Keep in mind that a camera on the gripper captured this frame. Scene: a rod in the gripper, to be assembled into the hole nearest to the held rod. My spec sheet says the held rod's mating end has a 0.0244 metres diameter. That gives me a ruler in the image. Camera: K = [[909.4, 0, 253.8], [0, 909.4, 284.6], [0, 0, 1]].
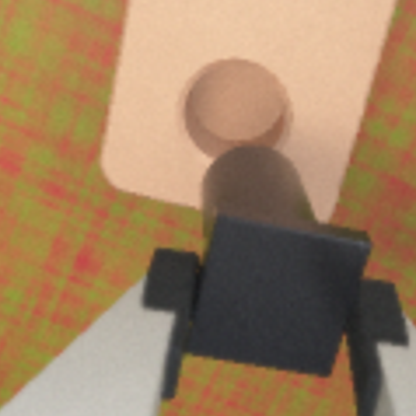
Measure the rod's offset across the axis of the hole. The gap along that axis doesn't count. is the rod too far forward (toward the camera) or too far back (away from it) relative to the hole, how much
too far back, 7.4 mm

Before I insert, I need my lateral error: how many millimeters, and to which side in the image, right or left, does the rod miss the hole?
6.6 mm, right

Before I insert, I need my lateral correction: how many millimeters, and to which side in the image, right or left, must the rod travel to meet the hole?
6.6 mm, left

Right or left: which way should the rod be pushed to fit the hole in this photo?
It should be pushed to the left.

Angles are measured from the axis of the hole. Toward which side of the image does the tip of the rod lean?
Left
